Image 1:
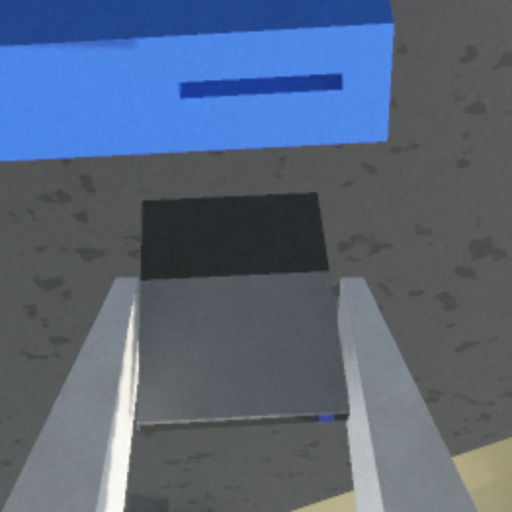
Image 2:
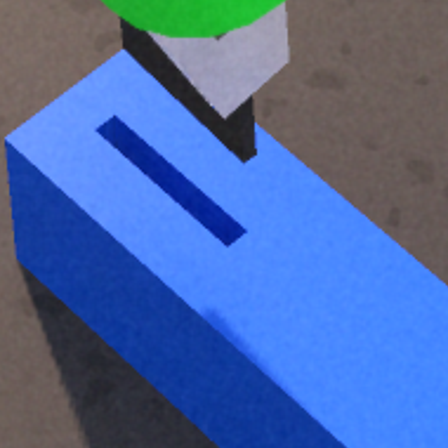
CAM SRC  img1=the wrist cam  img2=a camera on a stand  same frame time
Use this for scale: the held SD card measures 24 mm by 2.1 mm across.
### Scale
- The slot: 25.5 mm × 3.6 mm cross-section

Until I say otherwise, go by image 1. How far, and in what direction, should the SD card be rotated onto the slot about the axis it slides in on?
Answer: 4.5 degrees counterclockwise
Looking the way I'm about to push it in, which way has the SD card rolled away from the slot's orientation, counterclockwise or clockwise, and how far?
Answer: Clockwise, 4.5°.
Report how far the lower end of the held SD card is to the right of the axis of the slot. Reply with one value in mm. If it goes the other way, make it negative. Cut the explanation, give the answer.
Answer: -4.5
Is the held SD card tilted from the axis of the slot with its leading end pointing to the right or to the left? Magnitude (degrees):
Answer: Left, 3.3 degrees
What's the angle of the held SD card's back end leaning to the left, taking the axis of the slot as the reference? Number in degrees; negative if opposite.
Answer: -3.3
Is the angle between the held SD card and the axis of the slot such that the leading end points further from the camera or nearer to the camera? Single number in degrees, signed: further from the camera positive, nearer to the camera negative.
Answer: 1.0
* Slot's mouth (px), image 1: [260, 86]
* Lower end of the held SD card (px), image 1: [230, 200]
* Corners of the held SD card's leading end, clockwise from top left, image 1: [142, 199], [317, 191], [316, 201], [143, 209]
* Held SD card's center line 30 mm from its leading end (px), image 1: [243, 405]
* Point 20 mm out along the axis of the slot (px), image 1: [262, 187]
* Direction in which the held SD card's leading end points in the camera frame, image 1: [-0.06, -0.71, 0.70]
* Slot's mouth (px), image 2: [170, 179]
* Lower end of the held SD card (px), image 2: [189, 102]
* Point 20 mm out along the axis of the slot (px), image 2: [167, 89]
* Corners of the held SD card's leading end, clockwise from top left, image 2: [123, 49], [136, 41], [256, 155], [243, 165]
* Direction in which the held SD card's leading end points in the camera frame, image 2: [0.04, 0.68, 0.73]
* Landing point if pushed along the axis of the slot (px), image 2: [190, 202]
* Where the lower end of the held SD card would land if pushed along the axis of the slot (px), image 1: [231, 85]
